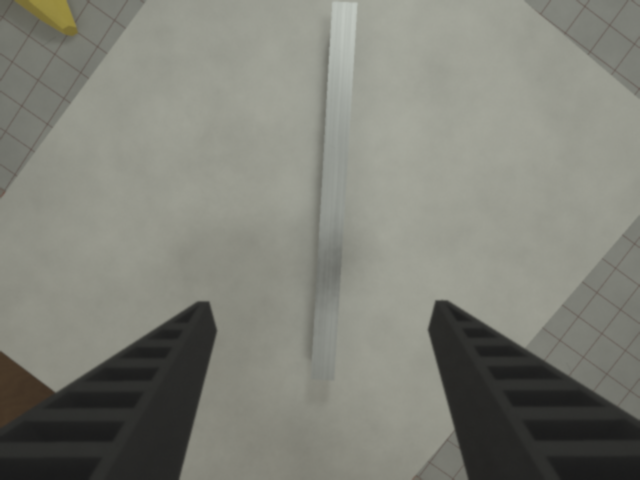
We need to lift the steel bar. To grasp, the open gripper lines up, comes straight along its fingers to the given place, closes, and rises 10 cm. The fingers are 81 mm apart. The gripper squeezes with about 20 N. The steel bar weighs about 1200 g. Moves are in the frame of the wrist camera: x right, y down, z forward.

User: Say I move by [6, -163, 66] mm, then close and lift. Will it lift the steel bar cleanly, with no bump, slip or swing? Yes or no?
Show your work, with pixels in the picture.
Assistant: Open fingertips: [262, 9] and [401, 7]
Their height above the table: 74 mm
Way in: clear.
Between the pads: nothing. They close 44 mm short of it.
Answer: No
